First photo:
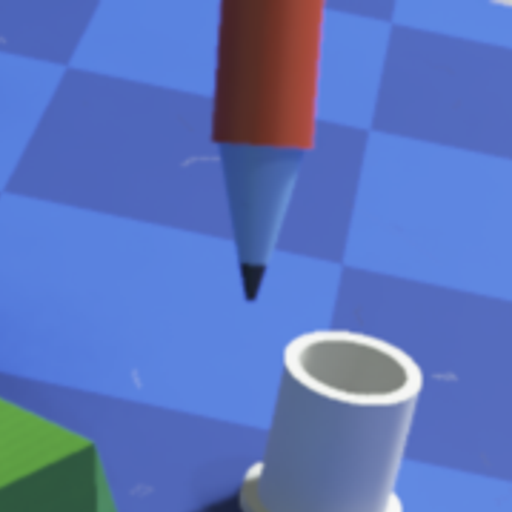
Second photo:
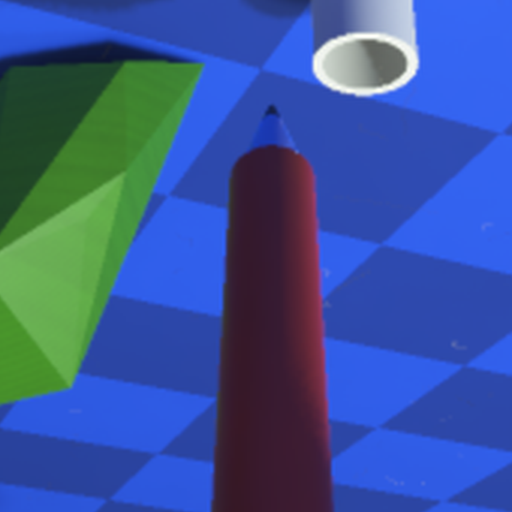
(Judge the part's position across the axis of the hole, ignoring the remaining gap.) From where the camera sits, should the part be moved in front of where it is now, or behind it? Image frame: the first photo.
behind
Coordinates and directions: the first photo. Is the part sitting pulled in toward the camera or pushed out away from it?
Pulled in toward the camera, 6.0 mm.
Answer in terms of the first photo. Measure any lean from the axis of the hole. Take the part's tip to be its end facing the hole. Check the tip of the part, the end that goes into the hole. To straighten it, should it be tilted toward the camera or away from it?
Away from it
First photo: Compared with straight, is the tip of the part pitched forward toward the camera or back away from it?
The tip is pitched forward toward the camera.
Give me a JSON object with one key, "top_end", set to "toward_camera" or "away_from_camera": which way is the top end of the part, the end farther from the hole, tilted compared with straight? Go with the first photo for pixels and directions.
{"top_end": "away_from_camera"}
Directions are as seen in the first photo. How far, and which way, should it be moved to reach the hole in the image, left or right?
14.9 mm right
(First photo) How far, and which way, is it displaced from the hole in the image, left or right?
14.9 mm left
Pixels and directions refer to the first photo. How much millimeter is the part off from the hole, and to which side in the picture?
14.9 mm to the left
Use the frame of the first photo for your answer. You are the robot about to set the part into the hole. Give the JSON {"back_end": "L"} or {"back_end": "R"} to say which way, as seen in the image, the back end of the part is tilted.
{"back_end": "L"}
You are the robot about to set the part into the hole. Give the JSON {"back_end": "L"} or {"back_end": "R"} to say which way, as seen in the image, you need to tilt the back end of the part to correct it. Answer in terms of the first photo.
{"back_end": "R"}
